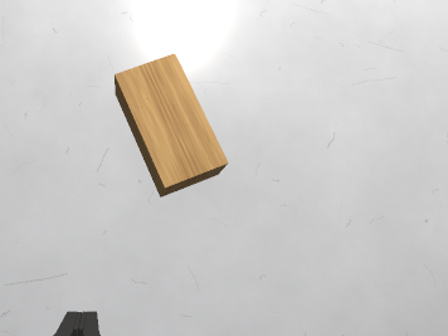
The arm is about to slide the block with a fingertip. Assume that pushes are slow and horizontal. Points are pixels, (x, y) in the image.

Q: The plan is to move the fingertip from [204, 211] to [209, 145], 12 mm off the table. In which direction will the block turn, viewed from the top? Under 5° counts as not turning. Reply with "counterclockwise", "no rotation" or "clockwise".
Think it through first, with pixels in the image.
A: In the image, it goes mostly up.
The center of mass is at [167, 125].
The push's line passes right of the center of mass.
Pushing up, right of the center of mass, turns it counterclockwise.
Answer: counterclockwise
